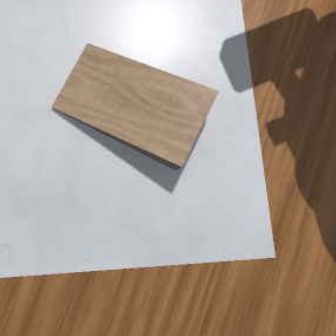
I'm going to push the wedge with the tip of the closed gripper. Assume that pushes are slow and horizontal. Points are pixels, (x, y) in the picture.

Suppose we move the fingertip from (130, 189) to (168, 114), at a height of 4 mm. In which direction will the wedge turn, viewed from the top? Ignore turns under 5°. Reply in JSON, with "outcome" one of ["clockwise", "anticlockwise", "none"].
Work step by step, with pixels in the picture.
In the picture, it goes mostly up.
The center of mass is at (147, 110).
The push's line passes right of the center of mass.
Pushing up, right of the center of mass, turns it counterclockwise.
Answer: {"outcome": "anticlockwise"}
